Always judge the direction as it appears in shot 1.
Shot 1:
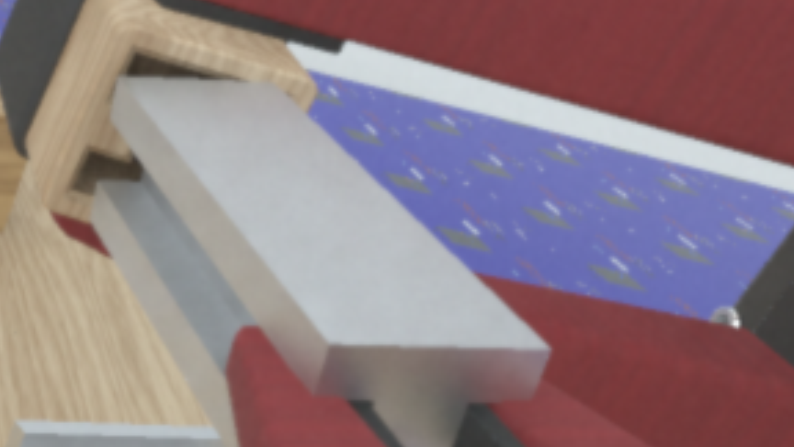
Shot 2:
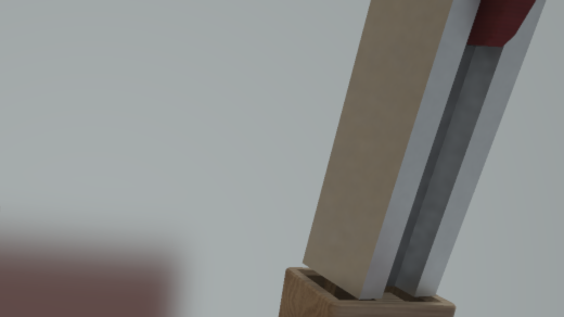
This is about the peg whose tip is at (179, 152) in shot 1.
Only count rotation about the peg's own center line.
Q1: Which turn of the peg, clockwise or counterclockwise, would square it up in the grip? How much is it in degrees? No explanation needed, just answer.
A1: 0°
